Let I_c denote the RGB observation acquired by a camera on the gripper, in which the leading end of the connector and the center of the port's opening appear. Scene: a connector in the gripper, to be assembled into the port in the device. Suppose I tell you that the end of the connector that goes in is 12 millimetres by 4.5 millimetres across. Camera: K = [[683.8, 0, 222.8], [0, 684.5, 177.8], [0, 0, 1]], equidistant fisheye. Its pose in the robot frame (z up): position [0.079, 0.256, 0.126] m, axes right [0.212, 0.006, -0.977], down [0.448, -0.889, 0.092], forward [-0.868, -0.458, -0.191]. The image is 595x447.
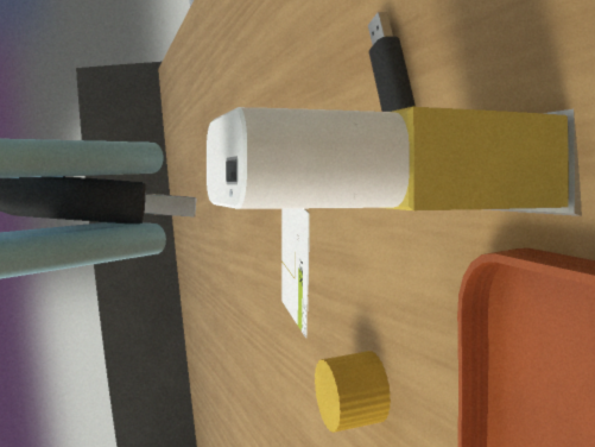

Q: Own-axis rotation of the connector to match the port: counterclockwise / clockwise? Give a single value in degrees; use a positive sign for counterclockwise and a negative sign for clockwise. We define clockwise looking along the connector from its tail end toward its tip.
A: 0

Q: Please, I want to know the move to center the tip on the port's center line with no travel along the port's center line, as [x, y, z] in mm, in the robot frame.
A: [-3.0, 8.0, -0.8]

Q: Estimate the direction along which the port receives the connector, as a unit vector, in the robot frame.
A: [0.04, -0.08, -1.00]

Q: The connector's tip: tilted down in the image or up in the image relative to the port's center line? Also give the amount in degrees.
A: down, 4 deg

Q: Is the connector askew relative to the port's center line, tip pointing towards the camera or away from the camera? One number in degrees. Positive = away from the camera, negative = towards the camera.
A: -2

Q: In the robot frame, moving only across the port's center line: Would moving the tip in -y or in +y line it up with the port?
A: +y

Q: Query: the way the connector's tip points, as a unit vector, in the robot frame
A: [0.10, -0.13, -0.99]

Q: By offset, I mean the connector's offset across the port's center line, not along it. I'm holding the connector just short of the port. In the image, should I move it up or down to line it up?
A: up

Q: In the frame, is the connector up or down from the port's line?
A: It's down from the line in the frame.

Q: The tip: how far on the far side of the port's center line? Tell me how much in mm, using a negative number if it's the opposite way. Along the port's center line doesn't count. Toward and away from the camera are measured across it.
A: 1.0

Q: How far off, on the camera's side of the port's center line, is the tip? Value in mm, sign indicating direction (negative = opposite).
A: -1.0

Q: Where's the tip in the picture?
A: (192, 206)

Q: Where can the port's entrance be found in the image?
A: (231, 170)

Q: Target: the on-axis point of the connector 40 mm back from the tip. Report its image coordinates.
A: (25, 194)

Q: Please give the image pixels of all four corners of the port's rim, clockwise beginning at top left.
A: (226, 160), (237, 159), (237, 181), (226, 181)

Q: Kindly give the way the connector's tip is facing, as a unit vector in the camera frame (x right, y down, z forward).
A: [0.98, 0.07, 0.16]

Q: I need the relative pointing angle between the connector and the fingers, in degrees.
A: 46 deg

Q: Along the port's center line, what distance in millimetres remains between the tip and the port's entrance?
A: 9.3 mm

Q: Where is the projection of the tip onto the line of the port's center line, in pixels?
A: (193, 170)

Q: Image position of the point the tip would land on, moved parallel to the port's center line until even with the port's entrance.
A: (230, 206)
